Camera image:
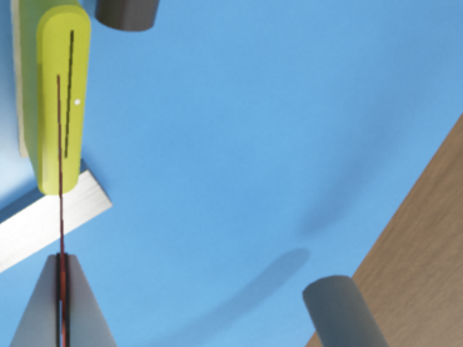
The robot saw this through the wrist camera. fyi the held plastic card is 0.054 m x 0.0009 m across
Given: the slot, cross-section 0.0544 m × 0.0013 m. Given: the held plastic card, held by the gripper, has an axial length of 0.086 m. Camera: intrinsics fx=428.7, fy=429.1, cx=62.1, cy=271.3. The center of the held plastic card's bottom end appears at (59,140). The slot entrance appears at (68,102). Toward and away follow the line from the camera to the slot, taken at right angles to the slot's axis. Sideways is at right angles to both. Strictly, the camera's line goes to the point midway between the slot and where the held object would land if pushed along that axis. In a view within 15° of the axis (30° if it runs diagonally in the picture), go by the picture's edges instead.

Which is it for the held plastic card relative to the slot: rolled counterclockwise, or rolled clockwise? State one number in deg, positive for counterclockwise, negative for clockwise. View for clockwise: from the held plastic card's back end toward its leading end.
3
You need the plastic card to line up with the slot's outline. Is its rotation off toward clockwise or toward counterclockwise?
It's off toward counterclockwise.
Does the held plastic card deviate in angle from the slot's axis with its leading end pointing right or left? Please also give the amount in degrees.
12 degrees right
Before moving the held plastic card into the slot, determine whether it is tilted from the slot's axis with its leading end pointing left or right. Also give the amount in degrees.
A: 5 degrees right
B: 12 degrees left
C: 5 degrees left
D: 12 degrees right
D
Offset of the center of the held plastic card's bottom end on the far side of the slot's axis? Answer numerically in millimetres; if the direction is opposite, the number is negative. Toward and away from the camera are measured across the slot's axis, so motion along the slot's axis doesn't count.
5
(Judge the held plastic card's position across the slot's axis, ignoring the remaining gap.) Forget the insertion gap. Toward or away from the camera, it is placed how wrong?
Too far away from the camera
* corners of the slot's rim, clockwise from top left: (70,33), (73,32), (67,156), (64,156)
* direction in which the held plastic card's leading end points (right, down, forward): [-0.02, -0.80, 0.61]
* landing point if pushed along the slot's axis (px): (52,122)
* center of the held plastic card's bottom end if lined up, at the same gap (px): (76,119)
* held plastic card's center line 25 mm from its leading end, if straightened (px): (75,180)
